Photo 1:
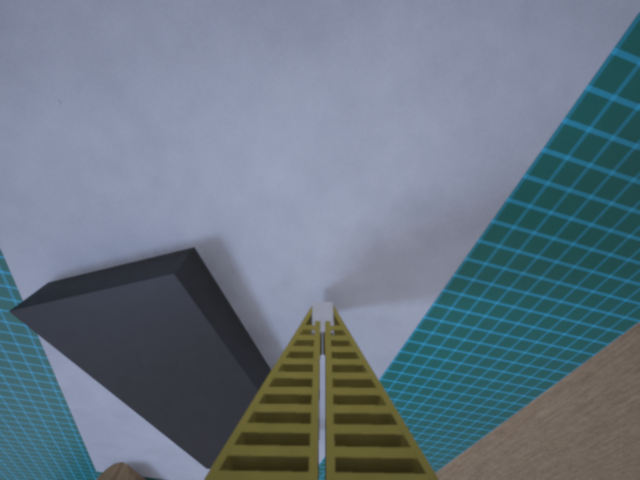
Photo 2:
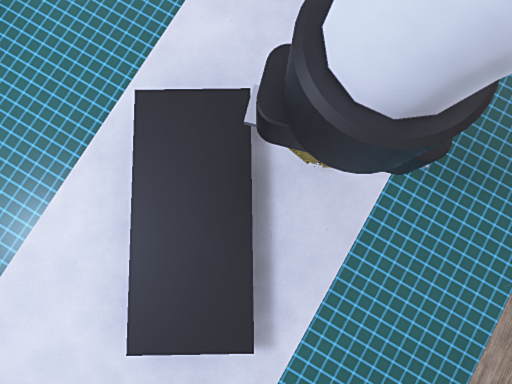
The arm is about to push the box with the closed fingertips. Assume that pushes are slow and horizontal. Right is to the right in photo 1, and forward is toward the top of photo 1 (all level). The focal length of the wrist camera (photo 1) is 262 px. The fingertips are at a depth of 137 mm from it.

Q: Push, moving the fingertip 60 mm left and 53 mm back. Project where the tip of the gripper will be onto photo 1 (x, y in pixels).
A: (226, 370)

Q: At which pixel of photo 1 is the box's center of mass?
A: (202, 387)

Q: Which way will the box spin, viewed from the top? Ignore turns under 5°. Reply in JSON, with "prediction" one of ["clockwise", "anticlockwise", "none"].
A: {"prediction": "none"}
